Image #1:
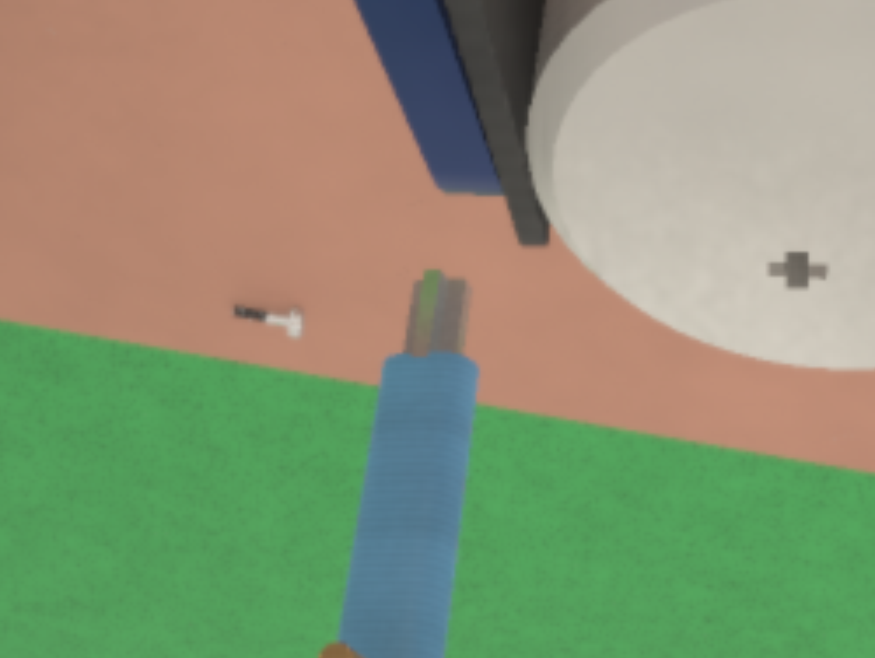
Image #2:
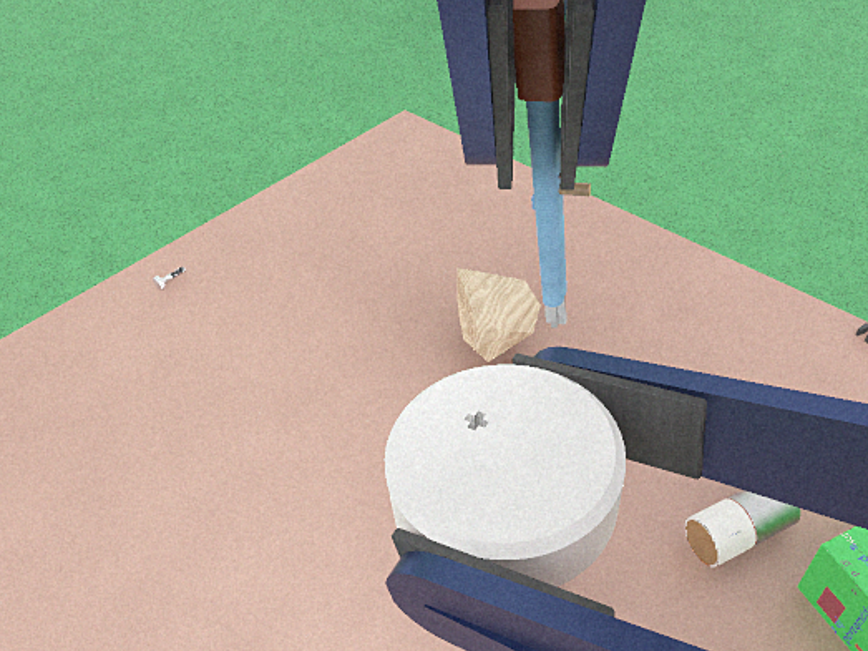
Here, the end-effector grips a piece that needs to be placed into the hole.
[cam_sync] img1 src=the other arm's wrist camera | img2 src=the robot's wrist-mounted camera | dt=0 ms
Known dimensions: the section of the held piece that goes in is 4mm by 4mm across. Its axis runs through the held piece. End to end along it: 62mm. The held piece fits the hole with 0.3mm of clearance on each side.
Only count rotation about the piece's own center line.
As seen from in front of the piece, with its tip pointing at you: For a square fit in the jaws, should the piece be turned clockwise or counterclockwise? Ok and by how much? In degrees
Clockwise, 13°
